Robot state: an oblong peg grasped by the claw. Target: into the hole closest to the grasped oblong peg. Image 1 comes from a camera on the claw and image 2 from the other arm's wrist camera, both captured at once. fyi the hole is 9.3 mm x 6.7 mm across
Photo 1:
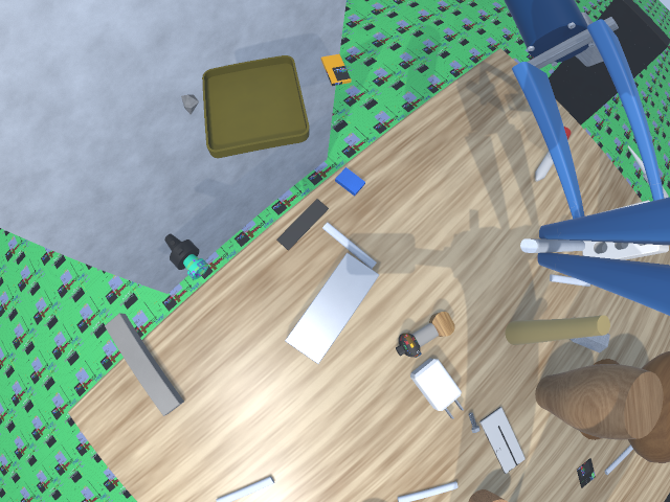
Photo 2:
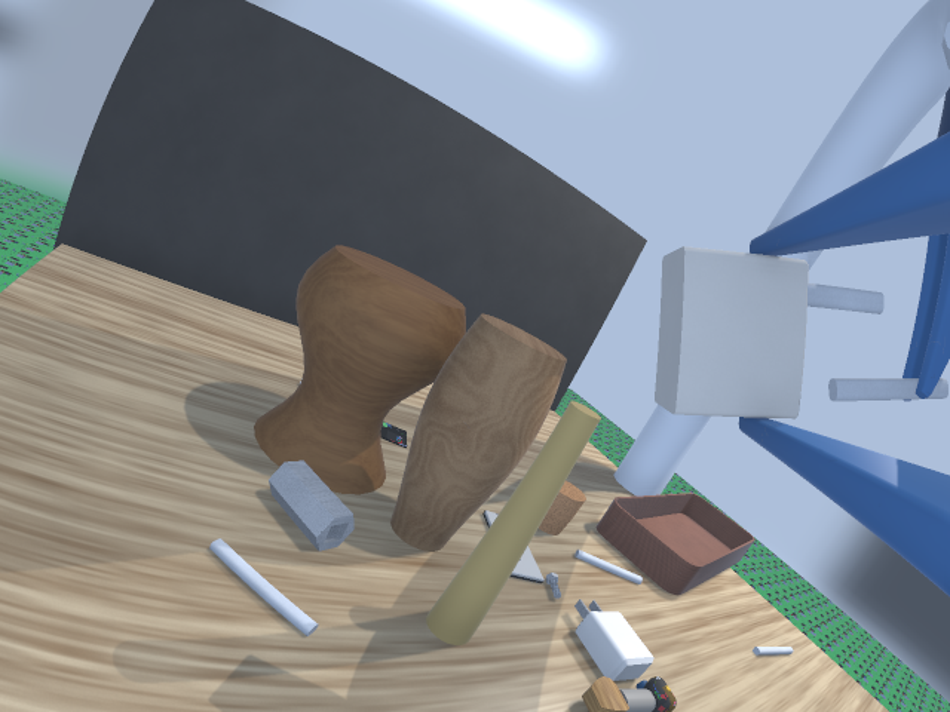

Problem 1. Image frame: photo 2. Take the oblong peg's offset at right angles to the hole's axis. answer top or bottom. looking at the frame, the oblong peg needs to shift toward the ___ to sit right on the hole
top

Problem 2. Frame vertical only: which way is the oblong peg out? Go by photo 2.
Toward the bottom

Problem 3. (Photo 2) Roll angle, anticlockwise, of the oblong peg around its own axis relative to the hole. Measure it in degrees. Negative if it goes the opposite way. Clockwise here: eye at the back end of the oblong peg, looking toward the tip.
-16

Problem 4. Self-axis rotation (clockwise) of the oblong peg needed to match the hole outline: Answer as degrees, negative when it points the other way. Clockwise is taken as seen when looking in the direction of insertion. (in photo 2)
-16

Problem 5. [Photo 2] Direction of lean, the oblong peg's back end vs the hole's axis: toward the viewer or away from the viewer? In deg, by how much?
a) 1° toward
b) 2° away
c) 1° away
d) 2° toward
b

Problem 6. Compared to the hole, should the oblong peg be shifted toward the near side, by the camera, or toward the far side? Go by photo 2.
Toward the far side, 1 mm.

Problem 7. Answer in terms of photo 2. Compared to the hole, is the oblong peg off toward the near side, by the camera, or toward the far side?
Toward the near side, 1 mm.

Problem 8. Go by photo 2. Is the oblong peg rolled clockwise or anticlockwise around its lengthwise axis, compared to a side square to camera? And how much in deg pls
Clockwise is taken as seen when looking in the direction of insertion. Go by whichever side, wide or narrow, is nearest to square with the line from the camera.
Unclear from this view: probably between 25° clockwise and 5° anticlockwise. A closer look or another angle would help.

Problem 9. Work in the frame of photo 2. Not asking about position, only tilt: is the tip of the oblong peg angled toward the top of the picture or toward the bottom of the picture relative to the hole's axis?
Down
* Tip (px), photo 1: [578, 245]
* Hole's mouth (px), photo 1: [600, 247]
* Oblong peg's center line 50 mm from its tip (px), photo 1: [541, 245]
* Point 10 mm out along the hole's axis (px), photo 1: [594, 247]
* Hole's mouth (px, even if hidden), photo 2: [776, 373]
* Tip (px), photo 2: [832, 389]
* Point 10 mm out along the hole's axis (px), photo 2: [800, 374]
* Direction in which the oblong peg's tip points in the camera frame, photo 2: [-1.00, -0.02, 0.08]
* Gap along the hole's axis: 24 mm
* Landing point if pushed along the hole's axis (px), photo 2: [776, 387]
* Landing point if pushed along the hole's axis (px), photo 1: [593, 246]
